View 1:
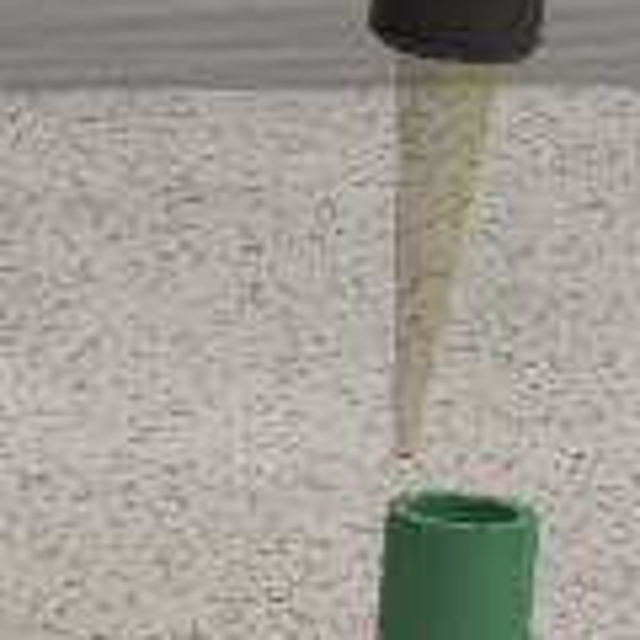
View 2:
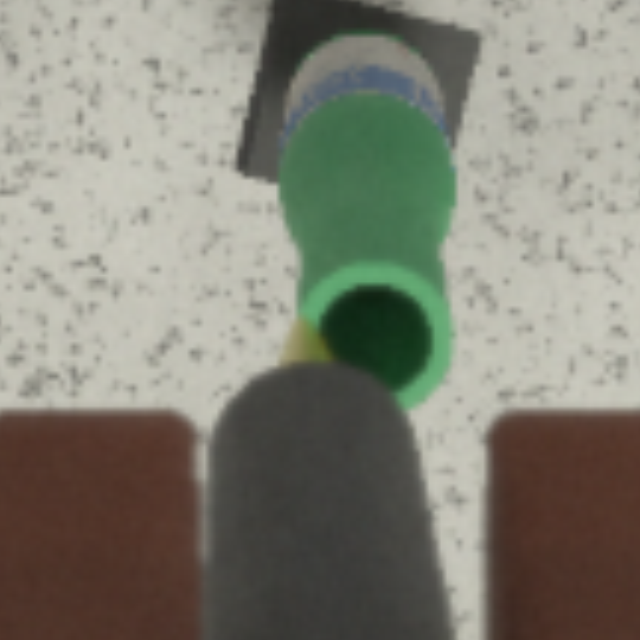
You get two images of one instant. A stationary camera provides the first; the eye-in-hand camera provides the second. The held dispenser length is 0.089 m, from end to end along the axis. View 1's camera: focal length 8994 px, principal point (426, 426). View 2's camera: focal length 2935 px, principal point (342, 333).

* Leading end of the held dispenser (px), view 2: (302, 328)
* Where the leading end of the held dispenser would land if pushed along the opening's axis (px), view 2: (303, 313)
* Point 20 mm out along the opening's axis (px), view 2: (377, 423)
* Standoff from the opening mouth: 3.9 mm
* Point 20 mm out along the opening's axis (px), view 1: (489, 219)
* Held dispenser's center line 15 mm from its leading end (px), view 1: (429, 236)
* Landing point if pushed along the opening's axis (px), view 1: (397, 512)
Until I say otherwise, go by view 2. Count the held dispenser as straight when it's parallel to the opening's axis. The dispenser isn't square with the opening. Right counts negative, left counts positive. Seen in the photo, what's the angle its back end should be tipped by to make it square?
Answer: 2°
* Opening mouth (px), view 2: (374, 340)
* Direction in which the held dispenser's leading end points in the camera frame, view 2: [-0.03, -0.25, 0.97]
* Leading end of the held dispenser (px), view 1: (402, 455)
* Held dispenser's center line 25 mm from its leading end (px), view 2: (311, 442)
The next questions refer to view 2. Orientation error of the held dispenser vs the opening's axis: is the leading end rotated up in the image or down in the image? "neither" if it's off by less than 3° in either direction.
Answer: neither
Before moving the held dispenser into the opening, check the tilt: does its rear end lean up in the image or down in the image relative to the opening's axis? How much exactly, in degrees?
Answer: Down, 1°
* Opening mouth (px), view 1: (463, 510)
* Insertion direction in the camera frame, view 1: [-0.08, 0.97, 0.22]
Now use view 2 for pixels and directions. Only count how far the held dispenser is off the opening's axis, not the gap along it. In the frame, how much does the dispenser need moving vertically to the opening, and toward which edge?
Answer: 1.8 mm, toward the bottom edge
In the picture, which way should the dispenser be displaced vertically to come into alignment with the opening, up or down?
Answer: Down
